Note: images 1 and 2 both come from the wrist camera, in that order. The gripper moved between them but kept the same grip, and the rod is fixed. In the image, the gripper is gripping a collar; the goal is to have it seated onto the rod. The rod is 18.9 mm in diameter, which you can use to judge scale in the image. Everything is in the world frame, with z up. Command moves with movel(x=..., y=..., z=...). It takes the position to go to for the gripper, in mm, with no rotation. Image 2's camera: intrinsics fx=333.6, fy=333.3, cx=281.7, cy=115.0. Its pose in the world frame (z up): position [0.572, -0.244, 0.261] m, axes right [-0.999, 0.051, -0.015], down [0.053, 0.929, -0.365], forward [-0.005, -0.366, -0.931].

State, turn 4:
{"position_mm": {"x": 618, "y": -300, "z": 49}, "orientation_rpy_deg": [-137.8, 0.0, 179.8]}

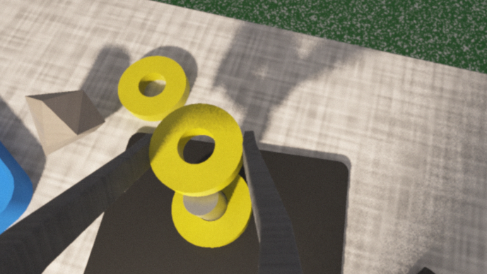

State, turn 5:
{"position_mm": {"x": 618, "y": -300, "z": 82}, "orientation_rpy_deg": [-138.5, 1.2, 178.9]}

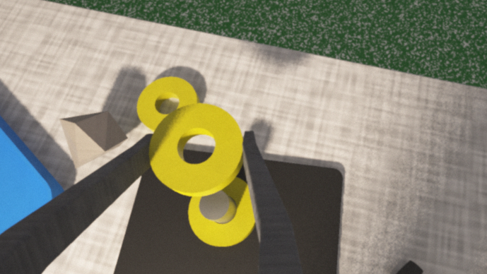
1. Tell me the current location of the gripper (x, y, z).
{"x": 618, "y": -300, "z": 82}
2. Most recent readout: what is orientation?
[-138.5, 1.2, 178.9]
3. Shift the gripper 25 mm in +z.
movel(x=618, y=-300, z=107)
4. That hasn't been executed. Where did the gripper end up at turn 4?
{"x": 618, "y": -300, "z": 49}
